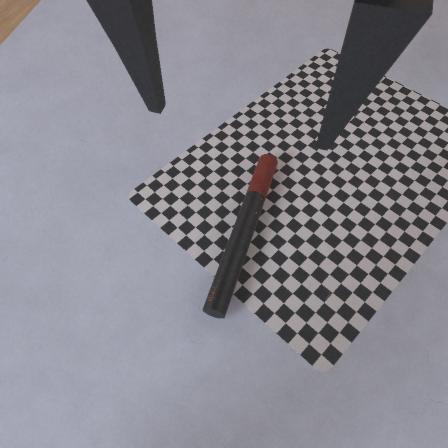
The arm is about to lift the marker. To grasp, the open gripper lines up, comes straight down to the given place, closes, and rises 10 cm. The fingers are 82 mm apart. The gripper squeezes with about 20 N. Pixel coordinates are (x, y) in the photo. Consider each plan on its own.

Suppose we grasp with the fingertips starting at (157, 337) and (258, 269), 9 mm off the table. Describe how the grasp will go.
It slips out as the fingers close.

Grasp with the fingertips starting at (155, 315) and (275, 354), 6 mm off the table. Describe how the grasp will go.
The fingers miss it, and close on air.

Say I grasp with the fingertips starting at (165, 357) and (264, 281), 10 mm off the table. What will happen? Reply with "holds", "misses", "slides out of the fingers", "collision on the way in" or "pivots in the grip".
slides out of the fingers

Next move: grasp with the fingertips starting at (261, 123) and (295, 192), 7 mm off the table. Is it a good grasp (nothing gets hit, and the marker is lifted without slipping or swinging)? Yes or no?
No

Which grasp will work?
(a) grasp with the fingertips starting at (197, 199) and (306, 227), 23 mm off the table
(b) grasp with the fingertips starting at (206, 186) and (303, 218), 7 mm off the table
(b)

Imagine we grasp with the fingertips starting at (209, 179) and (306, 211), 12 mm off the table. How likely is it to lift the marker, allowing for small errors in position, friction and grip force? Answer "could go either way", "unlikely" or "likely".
could go either way
